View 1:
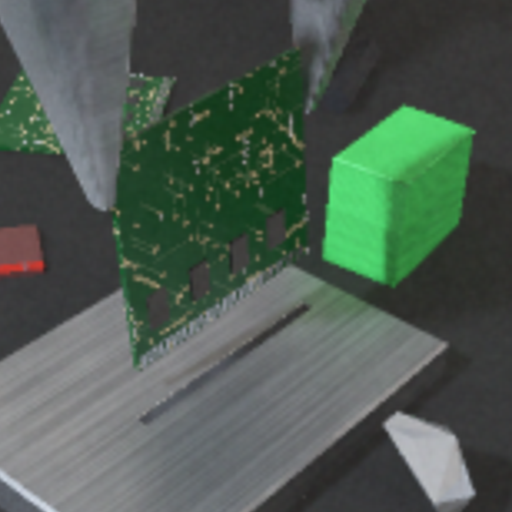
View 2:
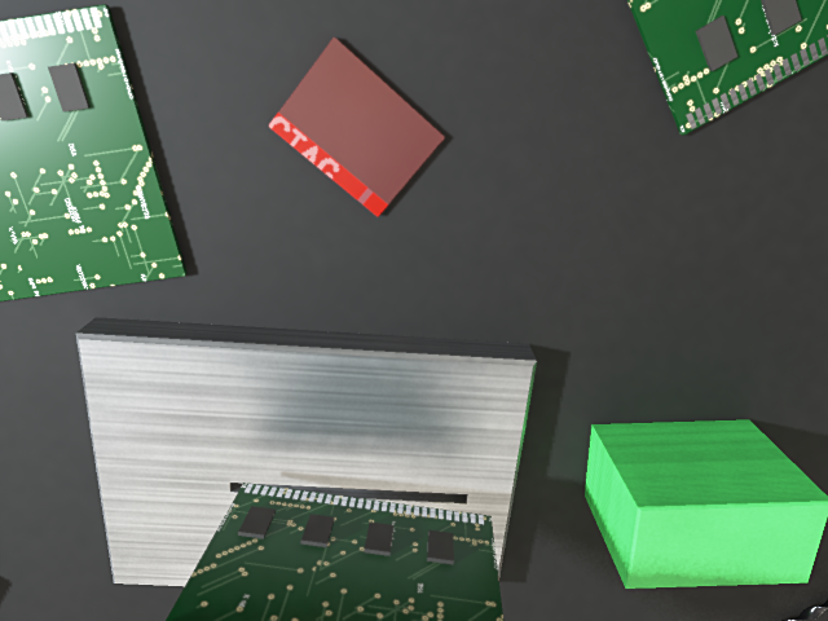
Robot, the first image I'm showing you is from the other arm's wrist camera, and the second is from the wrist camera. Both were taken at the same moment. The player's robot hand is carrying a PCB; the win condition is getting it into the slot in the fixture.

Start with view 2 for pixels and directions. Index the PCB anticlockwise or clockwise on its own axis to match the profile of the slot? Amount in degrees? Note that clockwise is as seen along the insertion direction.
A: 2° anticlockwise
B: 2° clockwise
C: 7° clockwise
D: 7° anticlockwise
A

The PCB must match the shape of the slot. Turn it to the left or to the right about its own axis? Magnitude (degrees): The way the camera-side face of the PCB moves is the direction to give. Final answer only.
left, 2°

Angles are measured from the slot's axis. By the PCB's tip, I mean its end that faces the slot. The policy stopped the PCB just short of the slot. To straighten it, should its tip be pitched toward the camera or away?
Its tip should be pitched toward the camera.

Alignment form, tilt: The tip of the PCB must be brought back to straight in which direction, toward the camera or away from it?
The tip must be brought back 4° toward the camera.

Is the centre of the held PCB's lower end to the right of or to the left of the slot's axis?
right

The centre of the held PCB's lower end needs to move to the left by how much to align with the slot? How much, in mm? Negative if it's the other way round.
4.7

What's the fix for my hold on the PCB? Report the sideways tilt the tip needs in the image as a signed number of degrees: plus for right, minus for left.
-5°

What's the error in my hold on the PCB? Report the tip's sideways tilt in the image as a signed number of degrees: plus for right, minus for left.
5°

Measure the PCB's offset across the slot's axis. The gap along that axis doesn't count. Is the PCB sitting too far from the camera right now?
No

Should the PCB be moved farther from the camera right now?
Yes
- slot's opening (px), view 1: (230, 359)
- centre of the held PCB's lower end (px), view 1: (226, 308)
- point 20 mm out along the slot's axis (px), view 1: (233, 294)
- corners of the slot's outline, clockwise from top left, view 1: (137, 418), (303, 302), (312, 307), (146, 424)
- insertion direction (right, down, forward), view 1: [-0.03, 0.81, 0.58]
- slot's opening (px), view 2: (349, 493)
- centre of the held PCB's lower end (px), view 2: (366, 501)
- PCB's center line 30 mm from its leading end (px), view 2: (347, 591)
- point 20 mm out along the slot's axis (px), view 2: (342, 548)
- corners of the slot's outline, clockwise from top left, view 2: (229, 482), (467, 494), (466, 504), (230, 492)
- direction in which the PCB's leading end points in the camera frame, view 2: [0.06, -0.30, 0.95]
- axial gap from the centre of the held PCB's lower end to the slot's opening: 10.2 mm
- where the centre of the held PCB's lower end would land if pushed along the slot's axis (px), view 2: (368, 475)
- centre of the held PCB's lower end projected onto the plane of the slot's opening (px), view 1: (224, 340)

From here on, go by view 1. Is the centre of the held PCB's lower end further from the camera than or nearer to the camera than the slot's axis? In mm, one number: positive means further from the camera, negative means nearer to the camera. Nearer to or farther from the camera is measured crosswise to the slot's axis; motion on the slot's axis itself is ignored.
7.7
